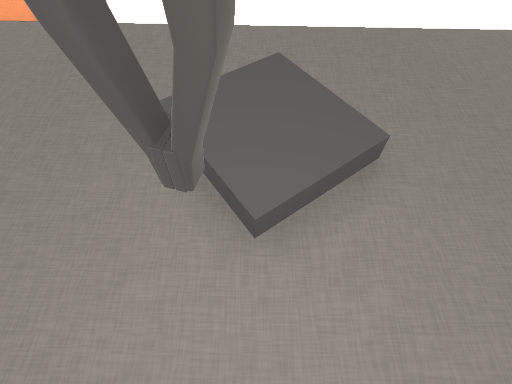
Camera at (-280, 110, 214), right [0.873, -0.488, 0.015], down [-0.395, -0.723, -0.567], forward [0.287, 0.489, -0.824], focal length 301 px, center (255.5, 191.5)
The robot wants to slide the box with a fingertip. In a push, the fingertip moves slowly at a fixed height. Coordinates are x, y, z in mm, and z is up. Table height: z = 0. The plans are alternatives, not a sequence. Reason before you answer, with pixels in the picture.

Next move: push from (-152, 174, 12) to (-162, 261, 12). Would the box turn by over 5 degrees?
Center of mass: (268, 129)
Path: (354, 215) to (284, 147)
The line of the push goes through the center of mass.
That leaves almost no lever to turn it.
Answer: No.

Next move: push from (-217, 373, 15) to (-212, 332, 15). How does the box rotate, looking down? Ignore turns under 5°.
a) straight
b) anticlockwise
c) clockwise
Center of mass: (268, 129)
Path: (182, 92) to (202, 114)
Looking along the push, its line passes 41 mm right of the center of mass.
Pushing on the right turns it counterclockwise.
Answer: b
